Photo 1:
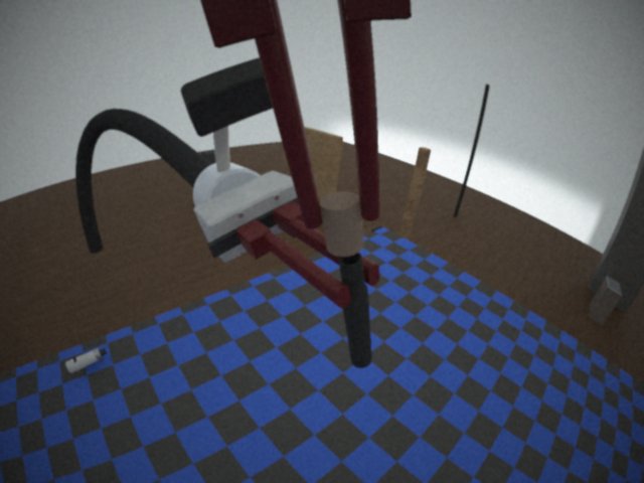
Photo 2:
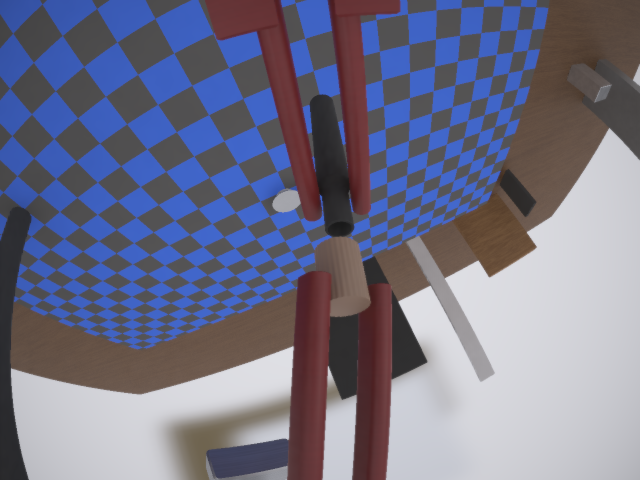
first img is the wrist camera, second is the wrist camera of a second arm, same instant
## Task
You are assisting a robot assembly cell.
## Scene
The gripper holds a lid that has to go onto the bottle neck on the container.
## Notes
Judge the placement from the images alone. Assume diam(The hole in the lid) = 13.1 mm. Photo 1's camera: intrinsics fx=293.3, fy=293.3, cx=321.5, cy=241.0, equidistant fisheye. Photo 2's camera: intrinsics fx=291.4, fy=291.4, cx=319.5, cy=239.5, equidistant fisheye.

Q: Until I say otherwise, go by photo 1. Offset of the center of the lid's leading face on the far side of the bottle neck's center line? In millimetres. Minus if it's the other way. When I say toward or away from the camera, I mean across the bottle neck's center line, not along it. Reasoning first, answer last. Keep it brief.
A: Photo 1: leading end at (345, 245), bottle neck at (350, 257)
Photo 2: leading end at (336, 250), bottle neck at (339, 229)
Let g be the gap along the axis, d the offset away from photo 1's camera, and s the offset to the right in photo 1
s ≈ -1.6 mm
In photo 1 it looks 6.4 mm out along the axis: 0.76 g + 0.65 d = 6.4
In photo 2 it looks 8.3 mm out along the axis: 0.81 g - 0.47 d + 0.35 s = 8.3
Solving: g = 9.9 mm, d = -1.8 mm
Final answer: -1.8
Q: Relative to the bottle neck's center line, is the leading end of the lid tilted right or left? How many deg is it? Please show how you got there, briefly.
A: Leading end at (345, 245)
20 mm back along its center line: (340, 209)
If it were straight, that would be at (340, 210)
The difference has a component of 0.3 px right
At about 2.21 px/mm, that's 0.3 / 2.21 = 0.1 mm
Its back end leans asin(0.1 / 20) = 0° that way
Final answer: 0°
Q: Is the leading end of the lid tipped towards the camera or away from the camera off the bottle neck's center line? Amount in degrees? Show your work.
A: If it were straight, the lid would be seen about 52° from end-on
It's seen about 55° from end-on
Its back end leans 55 - 52 = 3° away from the camera, so its leading end points towards the camera
Final answer: Towards, 3°
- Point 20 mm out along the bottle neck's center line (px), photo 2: (345, 271)
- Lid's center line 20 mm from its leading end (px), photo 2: (343, 295)
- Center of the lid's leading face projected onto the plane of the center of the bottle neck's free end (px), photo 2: (334, 230)
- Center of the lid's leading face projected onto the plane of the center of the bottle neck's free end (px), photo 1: (347, 260)
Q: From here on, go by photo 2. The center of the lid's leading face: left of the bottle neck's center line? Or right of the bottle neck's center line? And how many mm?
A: Left, 2.4 mm
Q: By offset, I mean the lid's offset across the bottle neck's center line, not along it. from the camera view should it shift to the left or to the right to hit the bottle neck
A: to the right
